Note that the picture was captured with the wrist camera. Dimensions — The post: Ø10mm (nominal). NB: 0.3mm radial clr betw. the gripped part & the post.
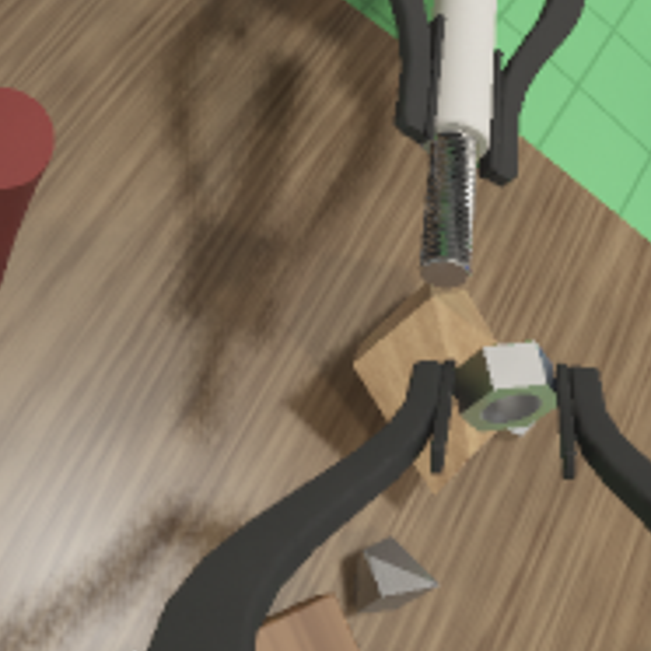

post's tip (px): x=444, y=275
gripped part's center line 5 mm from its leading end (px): x=507, y=391
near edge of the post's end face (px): x=444, y=260
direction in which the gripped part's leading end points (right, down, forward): [-0.20, -0.87, 0.45]
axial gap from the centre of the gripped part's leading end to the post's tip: 21 mm
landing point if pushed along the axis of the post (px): x=504, y=268

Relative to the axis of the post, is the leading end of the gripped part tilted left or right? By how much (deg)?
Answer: left, 14.4 deg

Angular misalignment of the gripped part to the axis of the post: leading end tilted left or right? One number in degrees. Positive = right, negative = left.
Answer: -14.4

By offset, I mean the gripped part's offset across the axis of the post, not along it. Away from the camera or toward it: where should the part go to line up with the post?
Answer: Away from it

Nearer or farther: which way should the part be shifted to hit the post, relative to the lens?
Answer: Farther

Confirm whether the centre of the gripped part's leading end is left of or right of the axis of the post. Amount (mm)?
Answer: right, 11 mm

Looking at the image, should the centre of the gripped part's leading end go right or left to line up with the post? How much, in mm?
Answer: left, 11 mm
